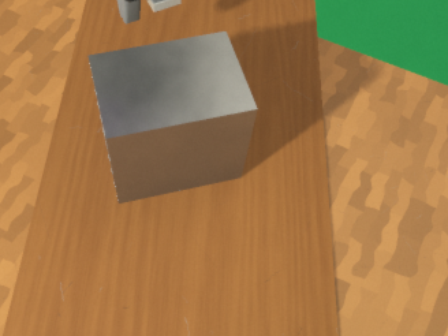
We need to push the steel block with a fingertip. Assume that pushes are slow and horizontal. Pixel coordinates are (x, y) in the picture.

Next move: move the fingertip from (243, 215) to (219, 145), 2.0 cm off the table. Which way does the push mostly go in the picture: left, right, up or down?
up

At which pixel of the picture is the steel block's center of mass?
(170, 121)

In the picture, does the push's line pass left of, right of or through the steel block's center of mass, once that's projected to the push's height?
Right of it

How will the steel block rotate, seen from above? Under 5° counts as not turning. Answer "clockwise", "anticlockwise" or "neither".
anticlockwise
